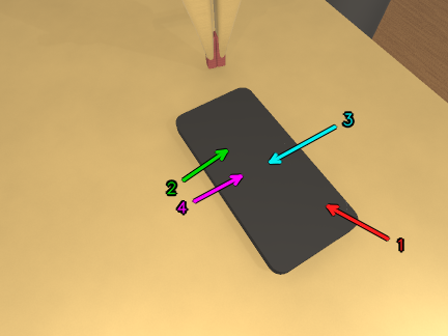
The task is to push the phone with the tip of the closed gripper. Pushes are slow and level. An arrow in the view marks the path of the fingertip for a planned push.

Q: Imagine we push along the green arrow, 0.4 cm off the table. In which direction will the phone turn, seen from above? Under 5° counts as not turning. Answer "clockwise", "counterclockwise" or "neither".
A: clockwise
